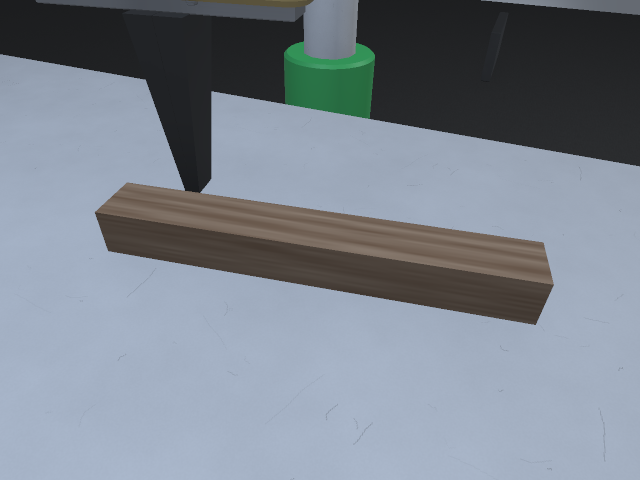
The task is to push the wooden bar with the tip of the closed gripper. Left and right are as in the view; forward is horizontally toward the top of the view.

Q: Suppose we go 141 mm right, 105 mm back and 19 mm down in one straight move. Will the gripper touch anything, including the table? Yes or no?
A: Yes
